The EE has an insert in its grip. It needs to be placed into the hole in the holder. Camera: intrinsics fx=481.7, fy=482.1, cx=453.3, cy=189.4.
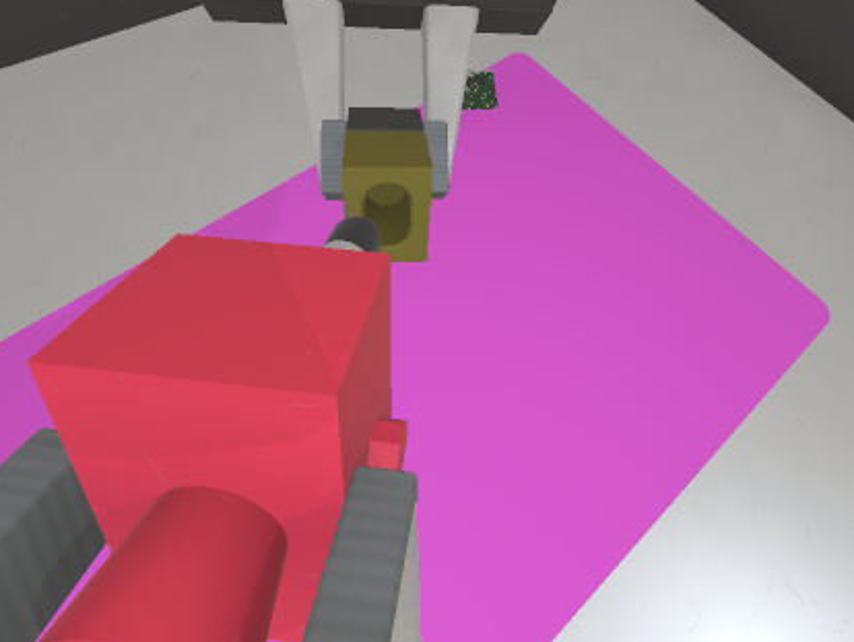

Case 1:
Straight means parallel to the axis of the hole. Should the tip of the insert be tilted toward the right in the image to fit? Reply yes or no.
no
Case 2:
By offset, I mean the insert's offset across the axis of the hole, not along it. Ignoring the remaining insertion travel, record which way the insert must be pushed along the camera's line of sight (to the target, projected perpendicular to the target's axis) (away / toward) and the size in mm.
Away, 2.9 mm
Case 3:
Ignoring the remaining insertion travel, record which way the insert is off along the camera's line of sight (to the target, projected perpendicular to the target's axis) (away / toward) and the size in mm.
Toward, 2.9 mm
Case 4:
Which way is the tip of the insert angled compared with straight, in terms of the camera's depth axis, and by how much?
Away from the camera, 4°
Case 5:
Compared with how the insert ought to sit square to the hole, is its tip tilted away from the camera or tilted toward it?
Away from the camera
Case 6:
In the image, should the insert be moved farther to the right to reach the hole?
Yes
